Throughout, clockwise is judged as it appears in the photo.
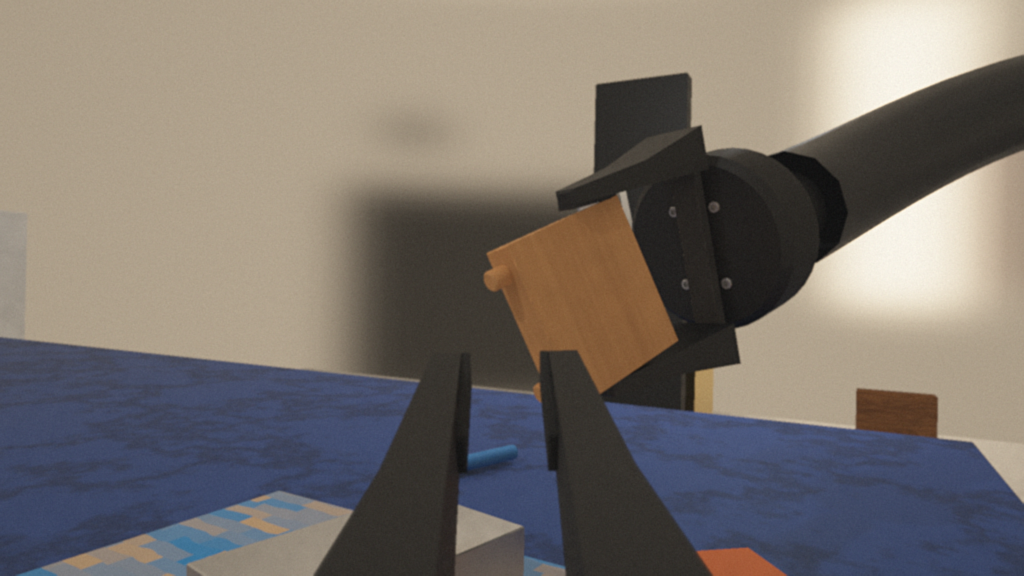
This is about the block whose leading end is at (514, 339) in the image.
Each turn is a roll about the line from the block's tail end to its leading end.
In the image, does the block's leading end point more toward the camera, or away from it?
toward

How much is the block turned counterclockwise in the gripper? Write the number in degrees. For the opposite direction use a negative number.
9.9
